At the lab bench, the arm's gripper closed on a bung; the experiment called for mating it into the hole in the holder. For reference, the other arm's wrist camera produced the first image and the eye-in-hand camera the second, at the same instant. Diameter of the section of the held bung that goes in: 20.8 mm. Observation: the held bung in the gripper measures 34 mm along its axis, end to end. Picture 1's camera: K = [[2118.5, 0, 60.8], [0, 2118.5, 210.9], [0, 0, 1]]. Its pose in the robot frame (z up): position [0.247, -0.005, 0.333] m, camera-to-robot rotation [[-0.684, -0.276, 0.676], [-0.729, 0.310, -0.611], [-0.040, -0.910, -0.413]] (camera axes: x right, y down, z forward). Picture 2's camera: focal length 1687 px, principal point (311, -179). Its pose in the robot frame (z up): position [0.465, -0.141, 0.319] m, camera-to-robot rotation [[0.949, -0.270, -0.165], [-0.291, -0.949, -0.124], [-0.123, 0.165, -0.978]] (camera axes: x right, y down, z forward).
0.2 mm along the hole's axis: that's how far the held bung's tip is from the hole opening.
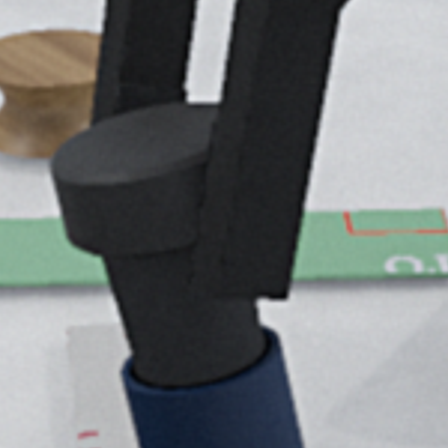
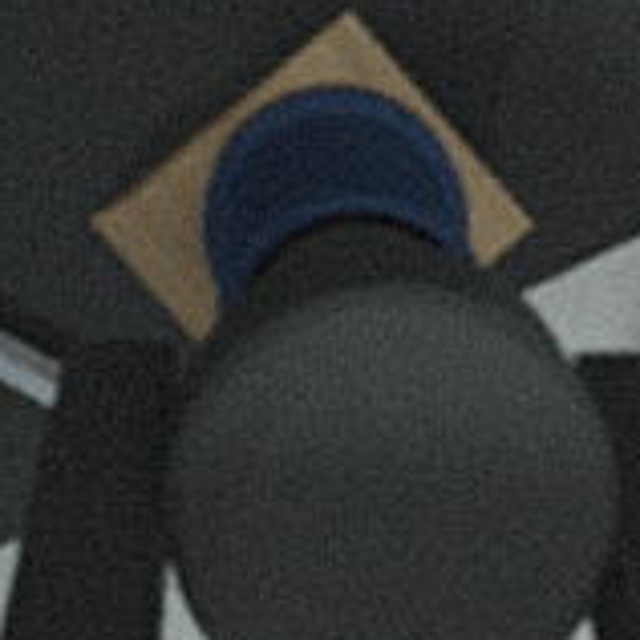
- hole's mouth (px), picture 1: (200, 356)
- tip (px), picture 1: (199, 355)
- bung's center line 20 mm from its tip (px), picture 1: (170, 228)
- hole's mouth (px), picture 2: (357, 336)
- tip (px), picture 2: (359, 336)
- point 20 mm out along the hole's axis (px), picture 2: (374, 429)
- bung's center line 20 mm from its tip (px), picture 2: (376, 430)
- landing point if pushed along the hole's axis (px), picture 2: (358, 336)
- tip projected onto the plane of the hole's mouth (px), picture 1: (199, 356)
